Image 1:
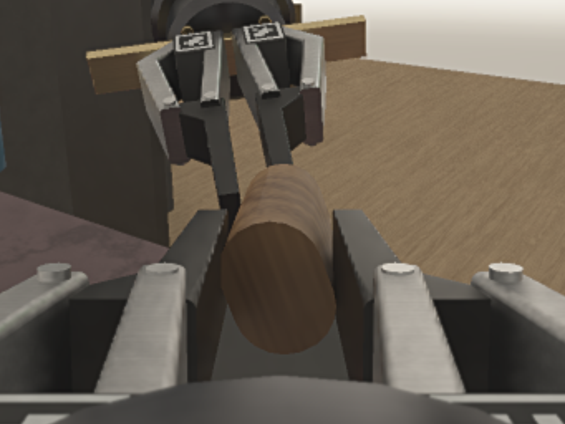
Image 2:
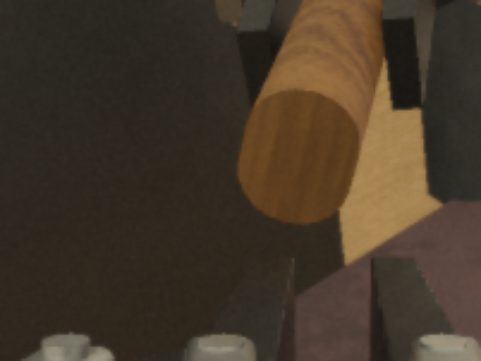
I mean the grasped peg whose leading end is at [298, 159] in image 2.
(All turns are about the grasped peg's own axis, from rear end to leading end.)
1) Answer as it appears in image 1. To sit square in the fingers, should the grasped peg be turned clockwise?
yes
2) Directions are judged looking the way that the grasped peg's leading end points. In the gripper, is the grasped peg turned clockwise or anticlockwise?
anticlockwise
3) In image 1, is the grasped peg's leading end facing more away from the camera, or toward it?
away
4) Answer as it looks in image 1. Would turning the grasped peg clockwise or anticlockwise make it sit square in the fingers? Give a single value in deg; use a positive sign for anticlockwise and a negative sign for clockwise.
-20.0
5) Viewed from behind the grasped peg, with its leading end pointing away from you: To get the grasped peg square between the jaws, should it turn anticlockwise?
no
